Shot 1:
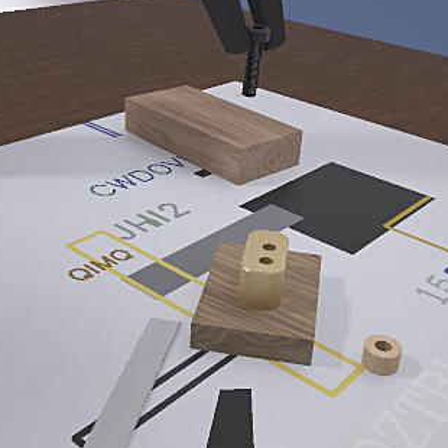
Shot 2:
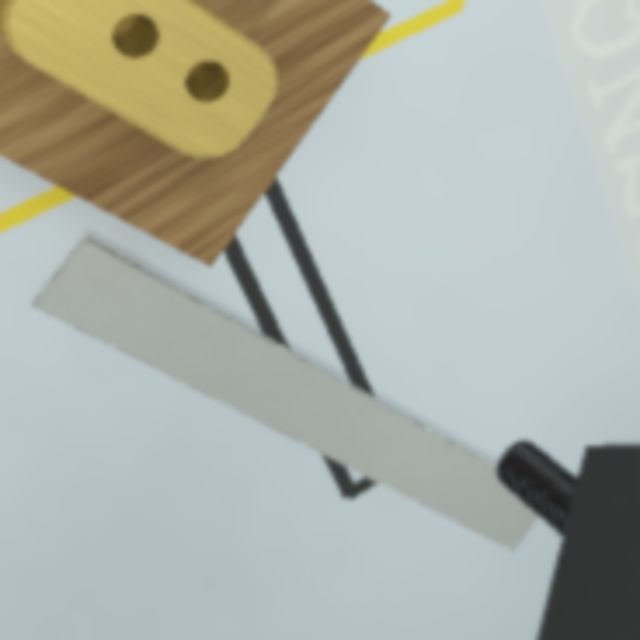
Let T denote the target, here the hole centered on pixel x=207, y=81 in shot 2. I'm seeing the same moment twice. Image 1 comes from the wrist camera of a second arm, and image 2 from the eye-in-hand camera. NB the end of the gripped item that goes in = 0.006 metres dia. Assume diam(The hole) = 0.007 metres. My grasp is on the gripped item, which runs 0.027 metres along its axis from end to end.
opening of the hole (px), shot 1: (266, 260)
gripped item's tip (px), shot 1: (248, 94)
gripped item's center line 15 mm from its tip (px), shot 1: (254, 57)
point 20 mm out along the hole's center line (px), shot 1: (269, 223)
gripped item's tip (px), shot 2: (517, 462)
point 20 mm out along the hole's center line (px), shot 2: (245, 116)
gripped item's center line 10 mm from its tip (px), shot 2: (565, 503)
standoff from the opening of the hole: 87.0 mm
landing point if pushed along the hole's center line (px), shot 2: (277, 209)
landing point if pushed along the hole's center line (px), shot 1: (234, 282)

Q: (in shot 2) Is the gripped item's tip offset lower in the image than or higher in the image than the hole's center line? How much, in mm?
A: lower, 23.8 mm

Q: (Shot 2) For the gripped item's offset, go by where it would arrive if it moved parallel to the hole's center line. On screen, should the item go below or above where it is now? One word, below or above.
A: above

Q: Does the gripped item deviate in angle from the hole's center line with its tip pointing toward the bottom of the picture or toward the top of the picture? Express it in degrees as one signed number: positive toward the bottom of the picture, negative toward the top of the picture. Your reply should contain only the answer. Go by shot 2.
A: +1
